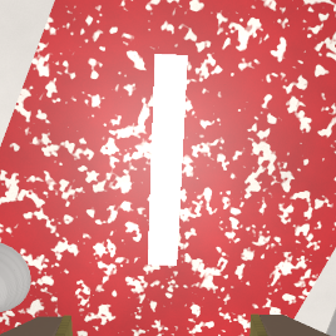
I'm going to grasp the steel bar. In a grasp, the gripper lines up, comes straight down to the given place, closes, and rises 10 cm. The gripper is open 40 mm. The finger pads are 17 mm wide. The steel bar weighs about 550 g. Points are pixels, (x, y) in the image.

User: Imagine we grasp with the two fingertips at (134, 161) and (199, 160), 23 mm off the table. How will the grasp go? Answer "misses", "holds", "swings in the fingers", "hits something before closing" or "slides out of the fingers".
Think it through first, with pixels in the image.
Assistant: Way in: clear.
The fingers overlap it by 7 mm from their tips.
Width at the pads: 18 mm
Once gripped, the pads press on it head-on.
Weight: about 550 g
Center of mass: (166, 161), 2 mm horizontally from the middle of where it's gripped
The pads can hold that.
Answer: holds
